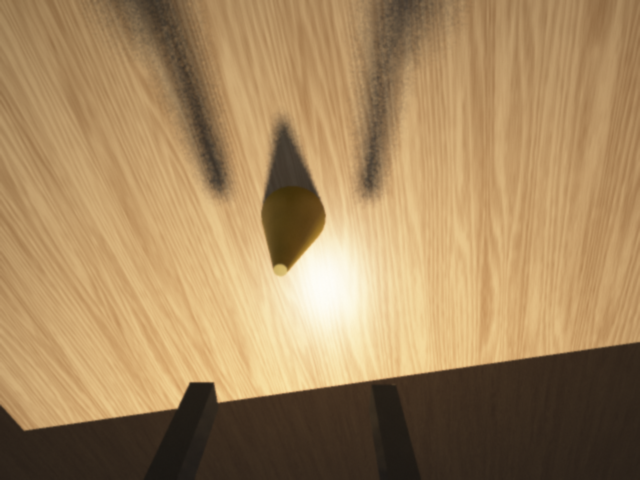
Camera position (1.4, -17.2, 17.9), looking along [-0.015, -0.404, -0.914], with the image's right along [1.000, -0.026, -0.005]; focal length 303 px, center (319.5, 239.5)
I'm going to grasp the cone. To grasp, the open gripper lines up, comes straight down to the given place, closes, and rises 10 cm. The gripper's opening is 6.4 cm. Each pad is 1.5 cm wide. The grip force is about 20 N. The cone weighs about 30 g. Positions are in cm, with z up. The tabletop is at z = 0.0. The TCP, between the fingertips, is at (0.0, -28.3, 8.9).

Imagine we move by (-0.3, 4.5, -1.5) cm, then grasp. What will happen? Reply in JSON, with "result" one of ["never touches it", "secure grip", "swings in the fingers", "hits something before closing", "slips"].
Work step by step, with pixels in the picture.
Open fingertips: (204, 282) and (362, 284)
Their height above the table: 7.4 cm
Way in: clear.
Between the pads: nothing. They close 0.8 cm short of it.
Answer: {"result": "never touches it"}
